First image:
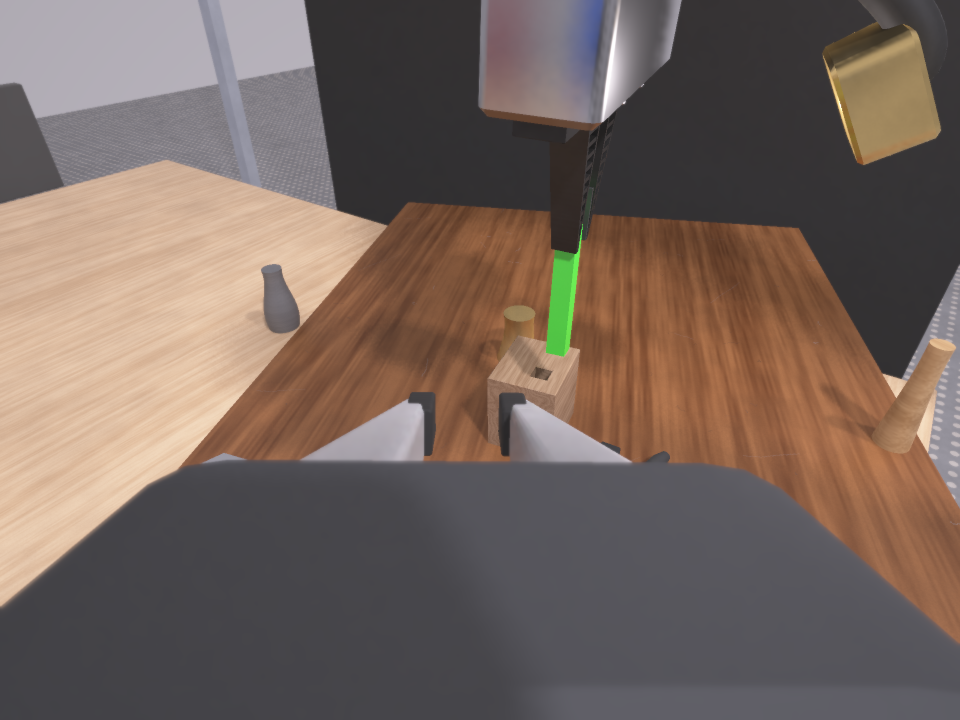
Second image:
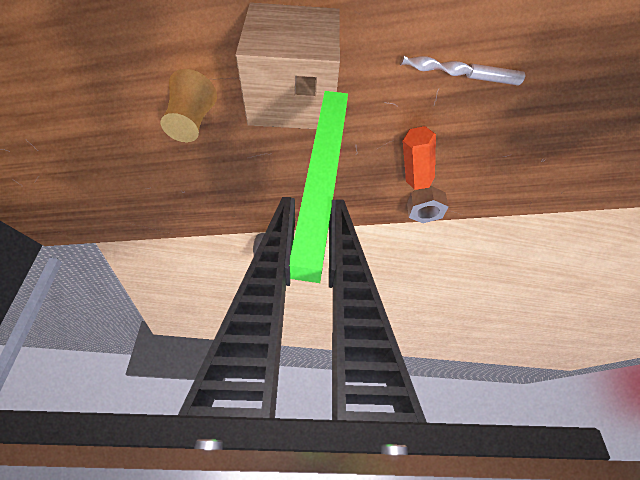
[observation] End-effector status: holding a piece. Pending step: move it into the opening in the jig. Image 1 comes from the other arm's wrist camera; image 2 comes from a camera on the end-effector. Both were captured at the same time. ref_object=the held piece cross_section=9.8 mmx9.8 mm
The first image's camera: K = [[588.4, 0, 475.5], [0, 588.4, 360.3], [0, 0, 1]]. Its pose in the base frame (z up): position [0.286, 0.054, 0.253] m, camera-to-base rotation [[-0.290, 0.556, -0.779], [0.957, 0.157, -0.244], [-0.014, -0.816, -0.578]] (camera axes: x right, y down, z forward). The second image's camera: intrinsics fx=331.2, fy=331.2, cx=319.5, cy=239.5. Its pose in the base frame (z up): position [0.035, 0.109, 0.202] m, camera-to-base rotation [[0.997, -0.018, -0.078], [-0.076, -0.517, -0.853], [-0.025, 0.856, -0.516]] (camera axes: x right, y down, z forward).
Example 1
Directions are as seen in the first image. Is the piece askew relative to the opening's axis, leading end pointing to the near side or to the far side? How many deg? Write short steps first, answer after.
If it were straight, the piece would be seen about 56° from end-on
It's seen about 62° from end-on
Its rear end leans 62 - 56 = 6° to the far side, so its leading end points to the near side
Final answer: near side, 6°

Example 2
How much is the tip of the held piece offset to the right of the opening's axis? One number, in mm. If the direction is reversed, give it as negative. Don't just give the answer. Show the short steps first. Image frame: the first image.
Leading end at (557, 350), opening at (541, 373)
Gap along the axis ≈ 27.5 mm
Pushed straight in, it lands at (554, 392)
Its miss has a component of 14.4 px right
Scale that way ≈ 1.8 px/mm
Offset = 14.4 / 1.8 = 8.0 mm
Final answer: 8.0

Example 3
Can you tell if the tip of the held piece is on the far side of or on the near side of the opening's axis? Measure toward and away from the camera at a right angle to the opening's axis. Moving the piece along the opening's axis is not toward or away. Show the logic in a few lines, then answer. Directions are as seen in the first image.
The first image: leading end at (557, 350), opening at (541, 373)
The second image: leading end at (335, 102), opening at (305, 86)
Let g be the gap along the axis, d the offset away from the first image's camera, and s the offset to the right in the first image
s ≈ 8.0 mm
In the first image it looks 12.1 mm out along the axis: 0.81 g + 0.59 d - 0.01 s = 12.1
In the second image it looks 13.3 mm across the axis (right is positive): -0.94 d - 0.33 s = 13.3
Solving: g = 27.4 mm, d = -17.0 mm
Final answer: near side
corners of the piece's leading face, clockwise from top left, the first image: (551, 345), (569, 348), (563, 356), (545, 352)
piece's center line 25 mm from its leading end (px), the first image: (561, 306)
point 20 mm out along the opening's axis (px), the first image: (542, 343)
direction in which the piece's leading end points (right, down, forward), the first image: [-0.02, 0.87, 0.49]
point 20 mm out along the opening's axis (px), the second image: (303, 113)
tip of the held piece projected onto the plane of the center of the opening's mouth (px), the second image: (335, 64)

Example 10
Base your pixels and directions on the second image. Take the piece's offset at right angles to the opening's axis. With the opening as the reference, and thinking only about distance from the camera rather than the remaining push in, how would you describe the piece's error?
Closer to the camera than the target

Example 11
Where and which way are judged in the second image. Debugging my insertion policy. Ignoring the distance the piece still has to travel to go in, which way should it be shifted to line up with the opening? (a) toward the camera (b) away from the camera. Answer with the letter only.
b

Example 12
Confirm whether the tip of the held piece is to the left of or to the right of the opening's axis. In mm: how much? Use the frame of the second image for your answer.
right, 14.2 mm

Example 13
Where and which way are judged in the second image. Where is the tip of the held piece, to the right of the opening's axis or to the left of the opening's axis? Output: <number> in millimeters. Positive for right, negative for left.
14.2
